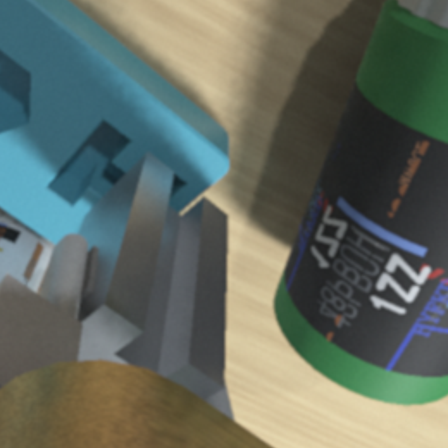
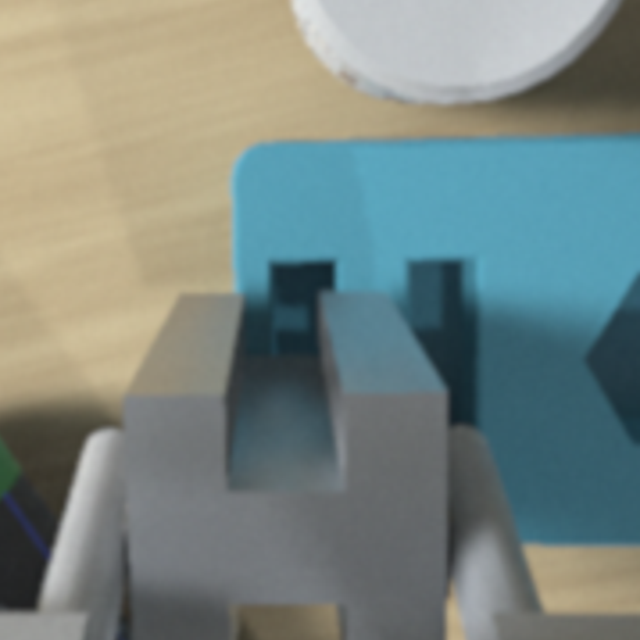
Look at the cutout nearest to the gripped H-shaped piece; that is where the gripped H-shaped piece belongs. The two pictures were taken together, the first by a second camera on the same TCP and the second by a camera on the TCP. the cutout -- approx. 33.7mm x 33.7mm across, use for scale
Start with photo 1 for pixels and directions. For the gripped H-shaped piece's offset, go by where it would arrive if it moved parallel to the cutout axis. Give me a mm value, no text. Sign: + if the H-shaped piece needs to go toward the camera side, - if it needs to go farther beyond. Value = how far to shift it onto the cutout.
3.6

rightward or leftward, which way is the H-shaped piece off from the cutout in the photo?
rightward
